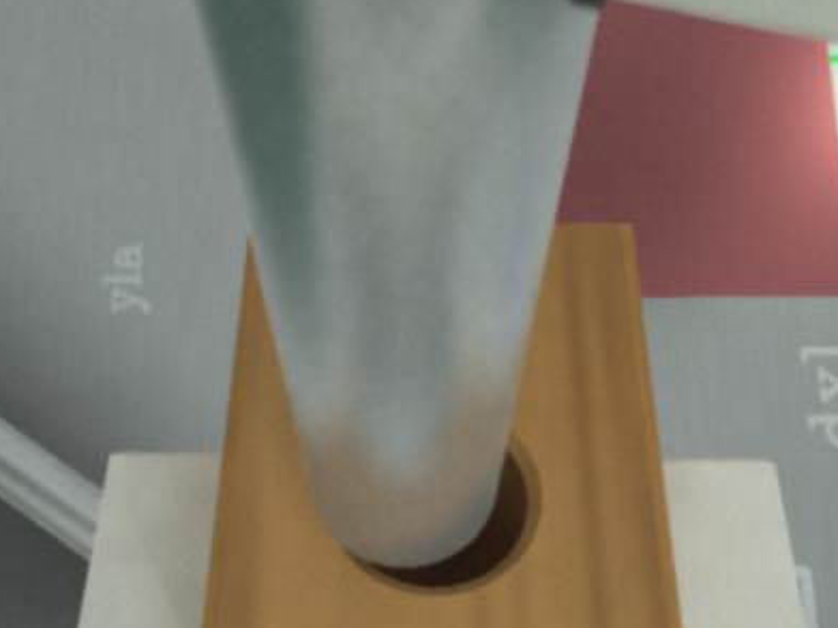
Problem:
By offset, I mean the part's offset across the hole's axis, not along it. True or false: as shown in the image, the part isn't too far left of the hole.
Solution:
False
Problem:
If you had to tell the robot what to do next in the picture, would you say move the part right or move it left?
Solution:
I'd say move it right.
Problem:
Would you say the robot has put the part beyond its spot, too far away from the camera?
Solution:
Yes
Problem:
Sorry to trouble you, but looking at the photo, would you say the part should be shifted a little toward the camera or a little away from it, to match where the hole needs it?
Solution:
toward
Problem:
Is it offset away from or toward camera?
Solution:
Away
